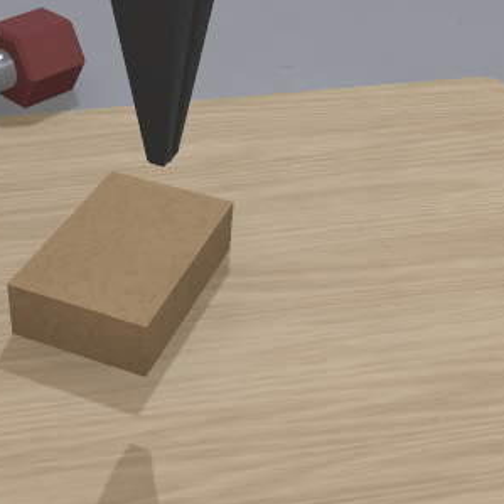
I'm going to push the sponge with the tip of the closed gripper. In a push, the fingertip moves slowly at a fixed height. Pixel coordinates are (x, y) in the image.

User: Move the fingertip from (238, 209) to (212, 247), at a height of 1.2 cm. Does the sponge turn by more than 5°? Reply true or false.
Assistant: true
